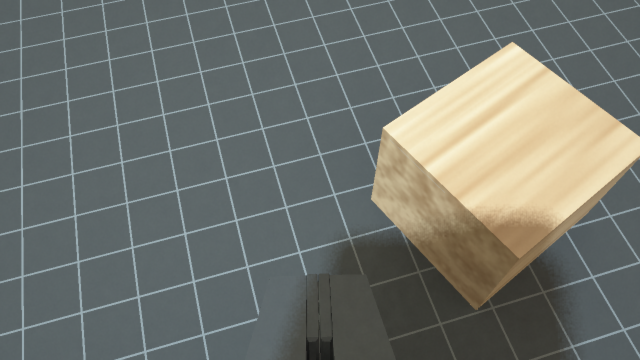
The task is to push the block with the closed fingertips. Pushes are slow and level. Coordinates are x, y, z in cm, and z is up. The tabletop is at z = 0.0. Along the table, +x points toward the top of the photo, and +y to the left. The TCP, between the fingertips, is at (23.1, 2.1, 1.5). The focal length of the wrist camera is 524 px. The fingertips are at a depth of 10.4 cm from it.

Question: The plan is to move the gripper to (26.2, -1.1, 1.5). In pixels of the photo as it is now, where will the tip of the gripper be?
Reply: (458, 175)

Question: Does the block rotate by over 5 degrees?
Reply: Yes
